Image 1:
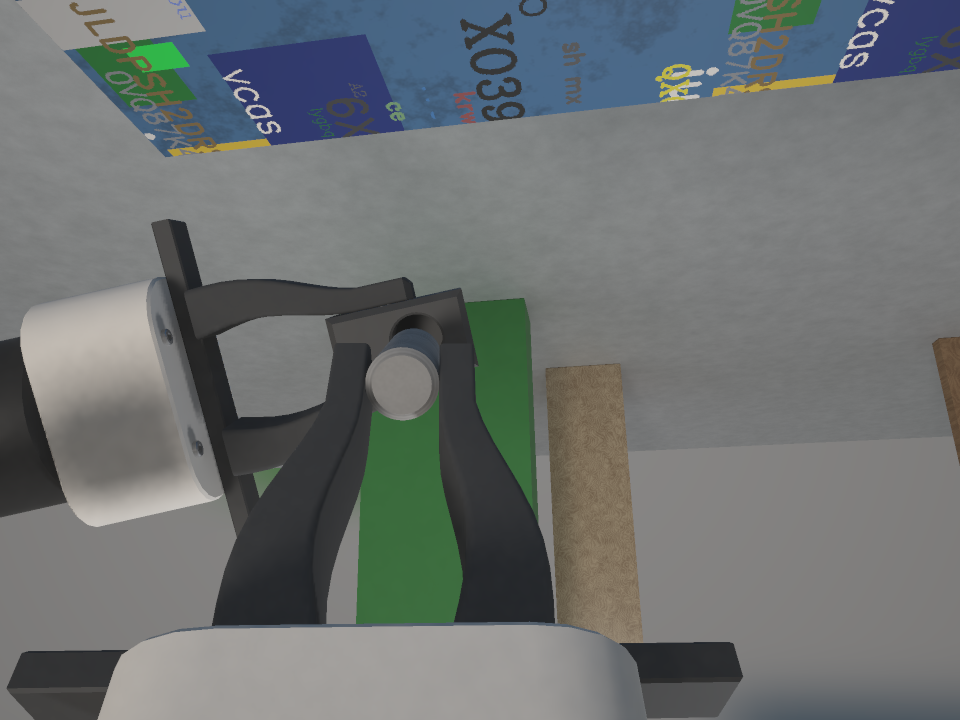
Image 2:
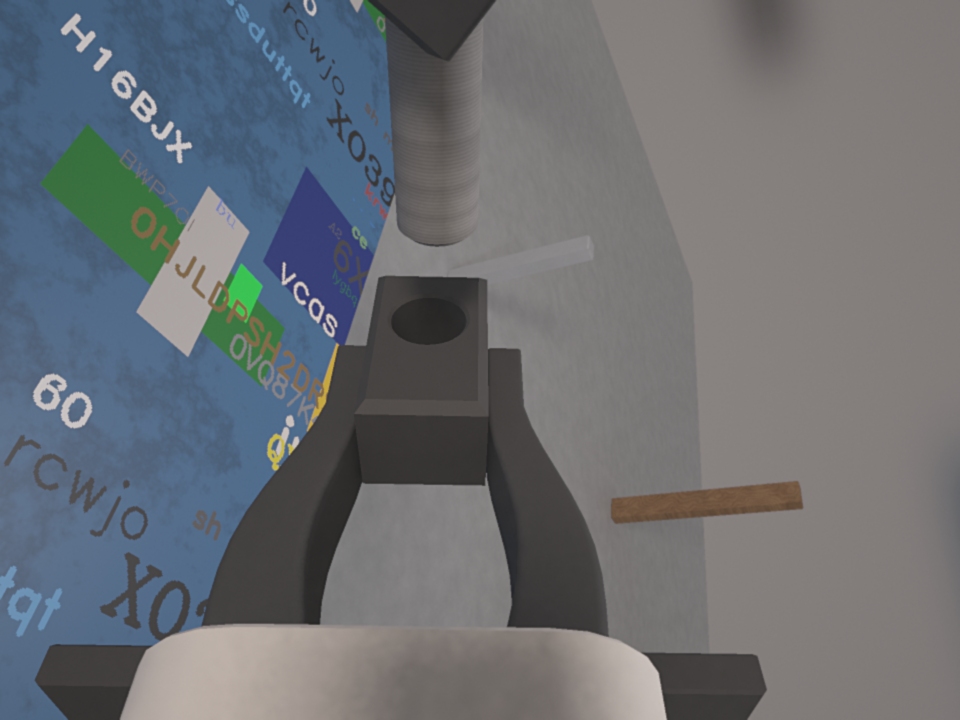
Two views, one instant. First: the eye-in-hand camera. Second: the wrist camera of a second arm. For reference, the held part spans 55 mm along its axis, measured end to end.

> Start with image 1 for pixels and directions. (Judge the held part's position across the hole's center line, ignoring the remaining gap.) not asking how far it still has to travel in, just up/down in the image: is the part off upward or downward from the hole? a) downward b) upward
a
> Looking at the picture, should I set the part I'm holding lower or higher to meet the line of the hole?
higher
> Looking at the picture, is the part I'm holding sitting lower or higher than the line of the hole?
lower
